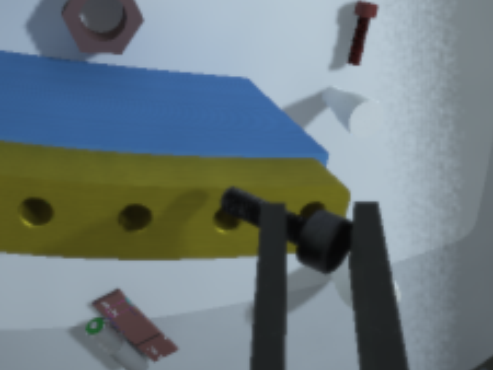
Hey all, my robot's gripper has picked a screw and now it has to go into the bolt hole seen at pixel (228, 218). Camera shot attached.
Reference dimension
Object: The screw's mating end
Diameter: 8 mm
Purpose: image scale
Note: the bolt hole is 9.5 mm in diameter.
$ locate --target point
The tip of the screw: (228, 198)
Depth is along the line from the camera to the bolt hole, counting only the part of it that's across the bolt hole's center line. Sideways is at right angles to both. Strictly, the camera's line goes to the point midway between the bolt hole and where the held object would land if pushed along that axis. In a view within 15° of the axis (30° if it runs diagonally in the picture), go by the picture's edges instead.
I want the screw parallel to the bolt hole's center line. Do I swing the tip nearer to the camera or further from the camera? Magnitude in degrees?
further, 14 degrees
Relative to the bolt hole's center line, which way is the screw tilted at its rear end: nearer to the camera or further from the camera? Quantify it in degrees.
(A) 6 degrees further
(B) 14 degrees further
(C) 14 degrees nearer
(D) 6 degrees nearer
B
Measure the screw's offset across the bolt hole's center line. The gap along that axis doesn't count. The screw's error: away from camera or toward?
Toward the camera.
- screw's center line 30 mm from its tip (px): (319, 239)
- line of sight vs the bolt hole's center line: 38 degrees
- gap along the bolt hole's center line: 8 mm
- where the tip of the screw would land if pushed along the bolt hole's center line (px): (220, 184)
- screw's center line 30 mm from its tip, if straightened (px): (268, 261)
